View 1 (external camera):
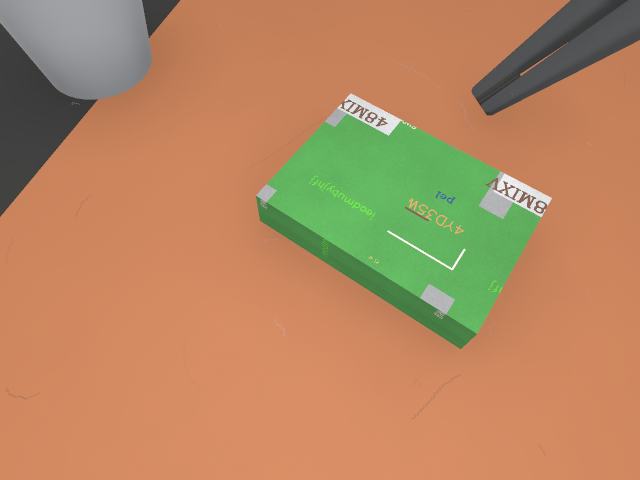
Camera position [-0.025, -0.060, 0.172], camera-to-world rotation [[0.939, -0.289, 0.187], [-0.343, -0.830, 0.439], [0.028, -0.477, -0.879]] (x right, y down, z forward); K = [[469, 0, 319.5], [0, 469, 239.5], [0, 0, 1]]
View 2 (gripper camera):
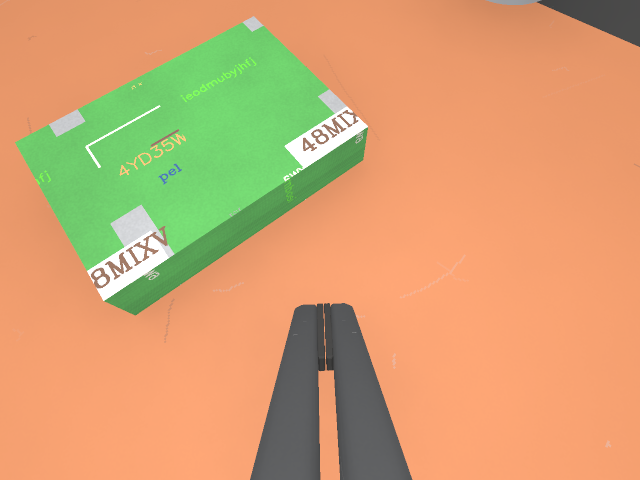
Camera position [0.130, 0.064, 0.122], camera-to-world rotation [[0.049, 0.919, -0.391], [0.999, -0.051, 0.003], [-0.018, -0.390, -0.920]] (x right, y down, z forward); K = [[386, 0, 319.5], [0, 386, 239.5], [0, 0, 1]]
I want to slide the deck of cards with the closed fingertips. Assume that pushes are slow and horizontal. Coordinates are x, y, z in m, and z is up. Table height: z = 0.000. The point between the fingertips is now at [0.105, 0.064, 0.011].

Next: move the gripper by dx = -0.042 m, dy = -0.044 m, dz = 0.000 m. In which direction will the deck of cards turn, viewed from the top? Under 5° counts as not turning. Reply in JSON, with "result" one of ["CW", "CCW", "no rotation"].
{"result": "CW"}

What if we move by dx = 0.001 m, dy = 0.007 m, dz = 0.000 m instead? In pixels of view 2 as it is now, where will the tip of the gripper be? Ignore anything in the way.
[347, 311]

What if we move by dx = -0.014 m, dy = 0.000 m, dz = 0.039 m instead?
[318, 204]

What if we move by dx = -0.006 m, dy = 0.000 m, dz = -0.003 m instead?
[322, 290]

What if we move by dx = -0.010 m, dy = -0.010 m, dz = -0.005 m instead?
[289, 282]
